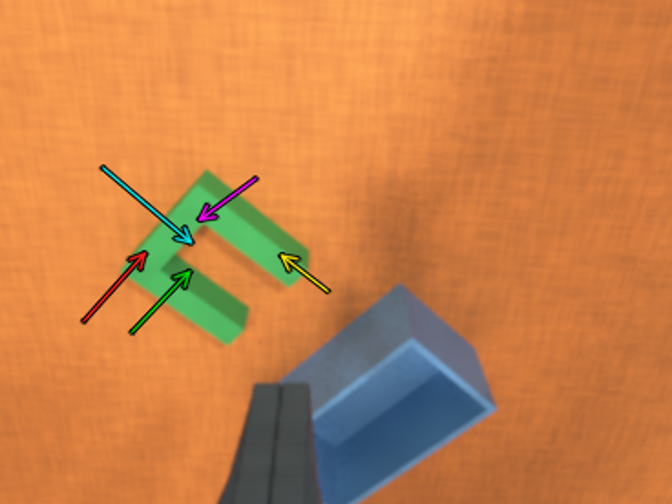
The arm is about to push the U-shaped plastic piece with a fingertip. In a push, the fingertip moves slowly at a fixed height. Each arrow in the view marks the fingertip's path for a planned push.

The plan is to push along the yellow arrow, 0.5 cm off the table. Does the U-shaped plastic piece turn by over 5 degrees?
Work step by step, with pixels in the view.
The push goes from [328, 291] to [281, 255].
In the view, it goes mostly left.
The center of mass is at [208, 254]. Projected to the push's height, it's at [211, 248].
The push's line passes above the center of mass.
Pushing left, above the center of mass, turns it counterclockwise.
Answer: Yes.
